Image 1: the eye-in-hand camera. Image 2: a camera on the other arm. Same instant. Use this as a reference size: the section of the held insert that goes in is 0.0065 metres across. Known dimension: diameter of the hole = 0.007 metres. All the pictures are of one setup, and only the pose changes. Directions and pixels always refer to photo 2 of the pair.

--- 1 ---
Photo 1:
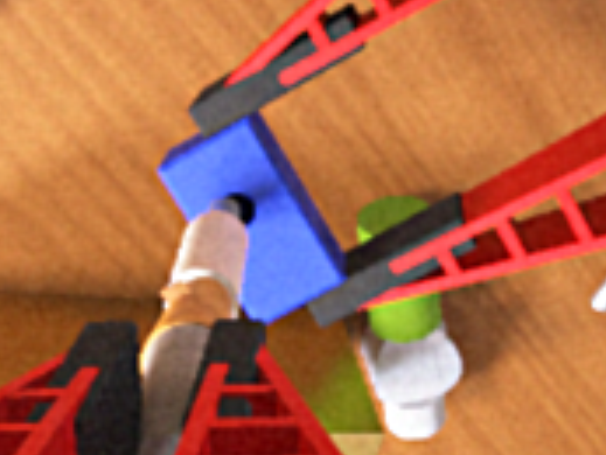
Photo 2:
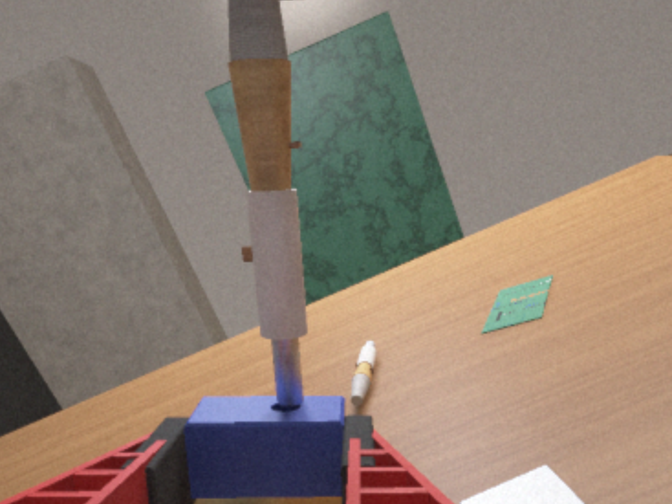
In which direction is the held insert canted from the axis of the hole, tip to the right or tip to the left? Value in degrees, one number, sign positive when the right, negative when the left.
2
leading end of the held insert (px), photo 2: (290,402)
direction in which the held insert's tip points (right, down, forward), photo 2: [0.04, 0.93, 0.37]

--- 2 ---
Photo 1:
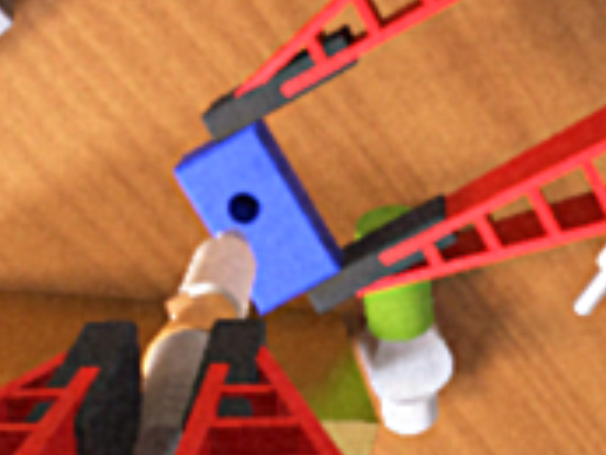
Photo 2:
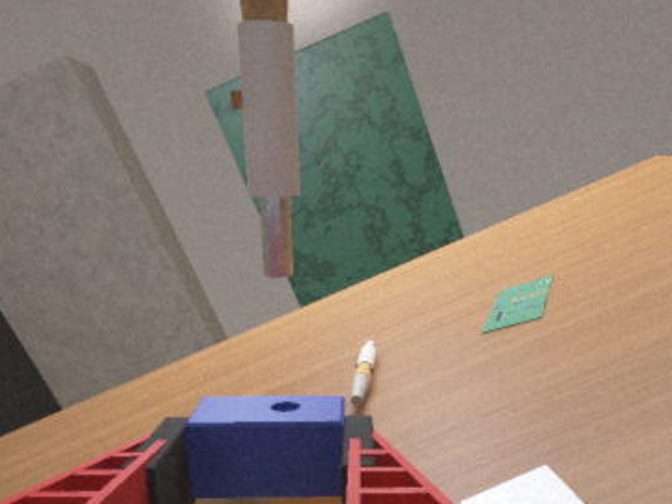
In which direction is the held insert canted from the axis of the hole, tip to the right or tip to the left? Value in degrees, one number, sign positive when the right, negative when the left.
0
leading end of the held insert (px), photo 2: (278,275)
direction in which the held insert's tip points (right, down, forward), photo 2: [0.00, 0.93, 0.38]

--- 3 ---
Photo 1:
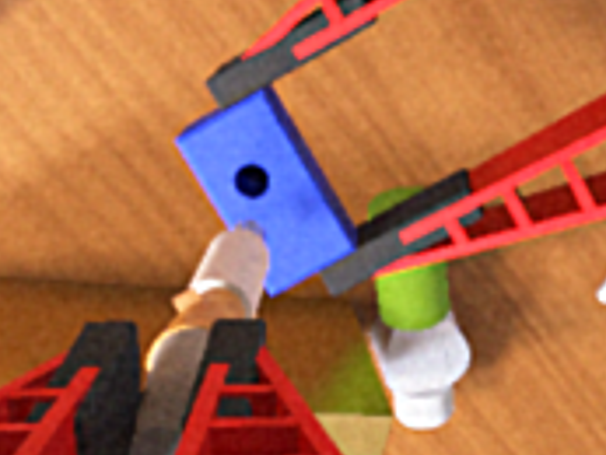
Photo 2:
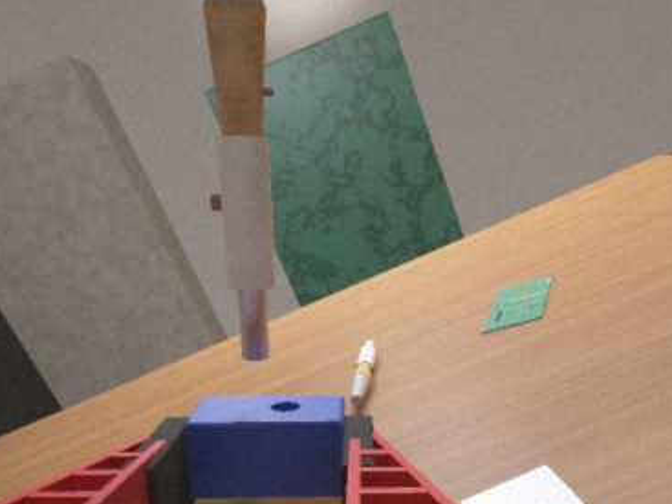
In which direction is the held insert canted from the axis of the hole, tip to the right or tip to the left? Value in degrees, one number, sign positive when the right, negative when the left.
0
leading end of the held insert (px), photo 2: (255,358)
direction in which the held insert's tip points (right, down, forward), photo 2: [0.00, 0.94, 0.34]

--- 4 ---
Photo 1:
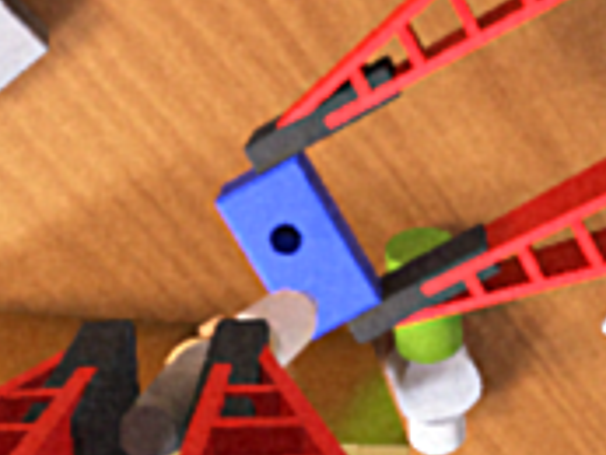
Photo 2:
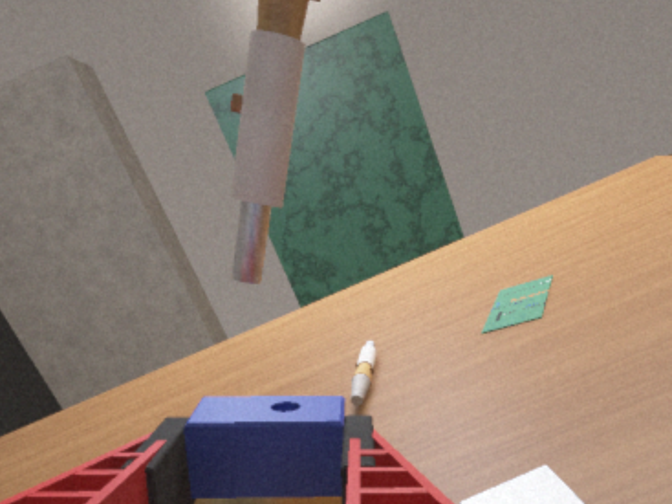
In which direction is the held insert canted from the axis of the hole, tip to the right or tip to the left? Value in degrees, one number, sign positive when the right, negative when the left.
-11
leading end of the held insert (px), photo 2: (246,281)
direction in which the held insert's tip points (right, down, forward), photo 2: [-0.19, 0.93, 0.31]
